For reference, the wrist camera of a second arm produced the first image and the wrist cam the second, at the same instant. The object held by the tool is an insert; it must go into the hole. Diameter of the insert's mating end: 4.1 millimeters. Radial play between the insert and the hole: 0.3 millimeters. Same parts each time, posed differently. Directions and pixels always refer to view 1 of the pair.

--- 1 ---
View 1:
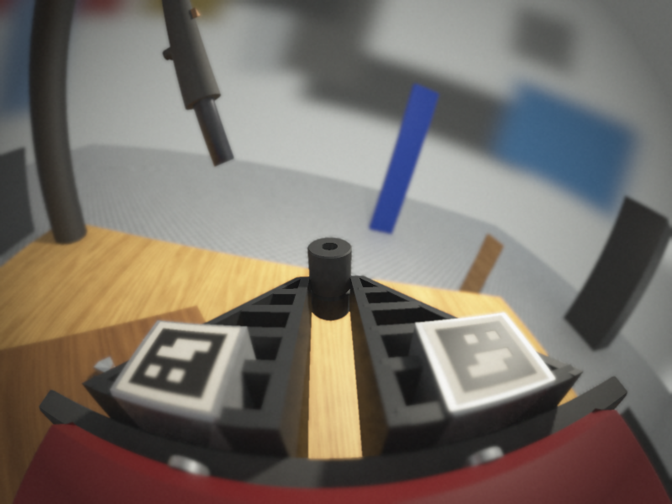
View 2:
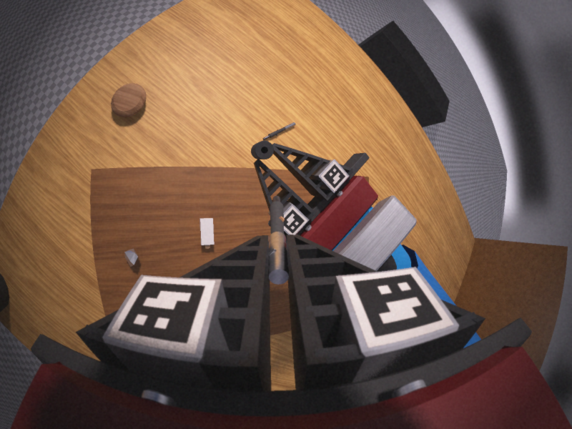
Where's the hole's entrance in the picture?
(329,246)

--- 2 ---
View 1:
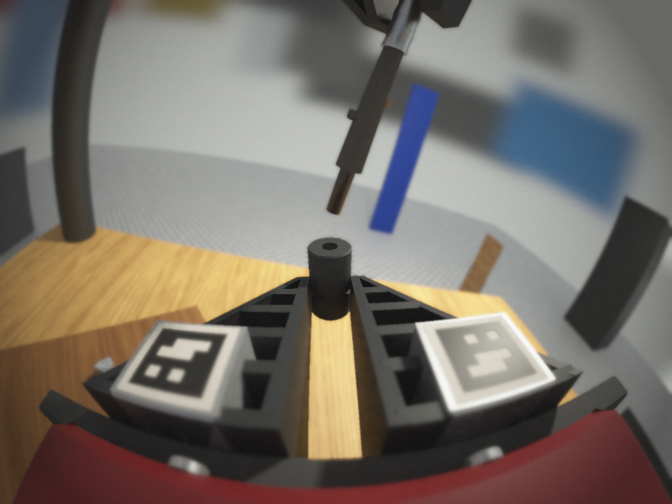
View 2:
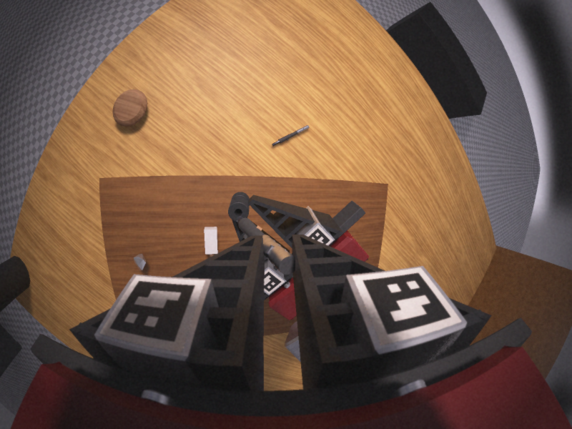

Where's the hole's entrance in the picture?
(329,246)

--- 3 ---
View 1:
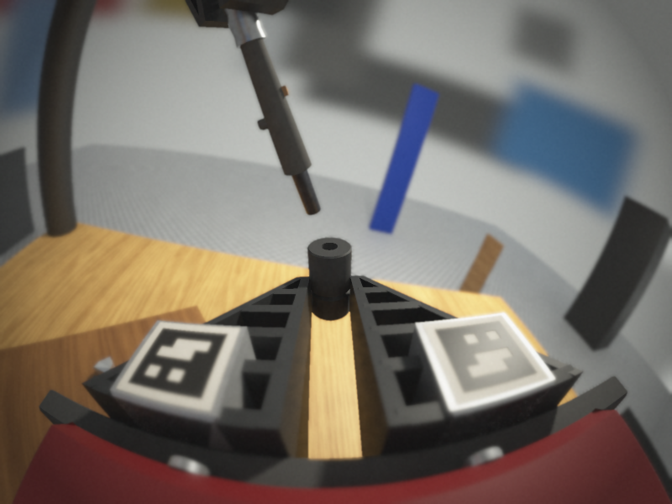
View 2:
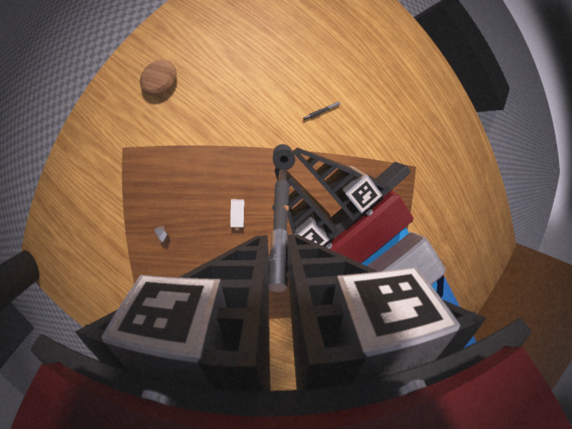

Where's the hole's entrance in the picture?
(329,246)

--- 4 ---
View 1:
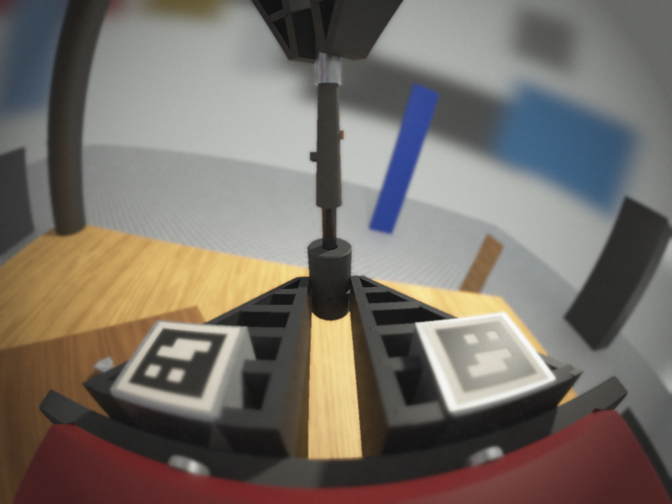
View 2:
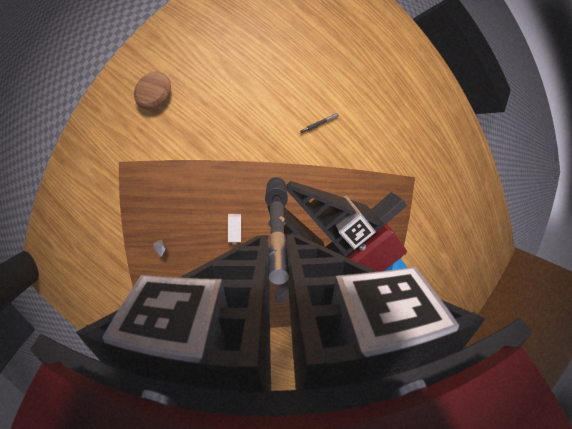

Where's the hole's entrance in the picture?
(329,246)

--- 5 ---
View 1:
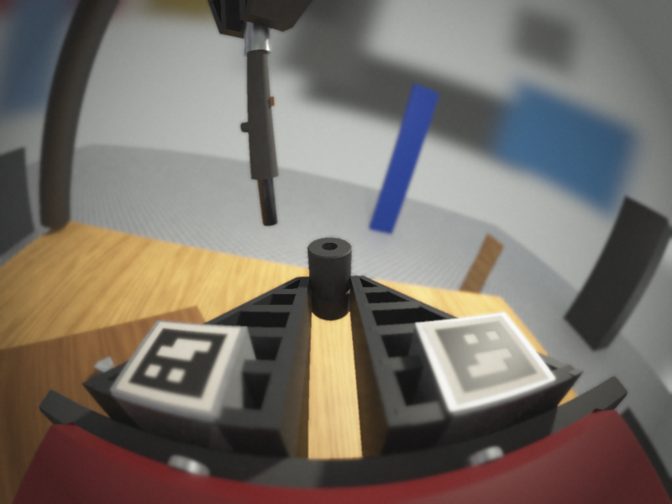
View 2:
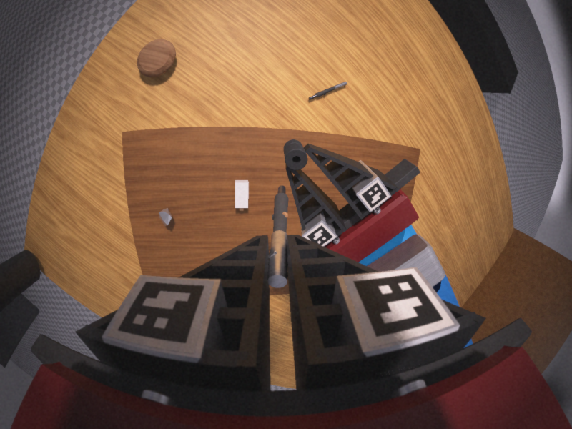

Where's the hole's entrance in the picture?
(329,246)
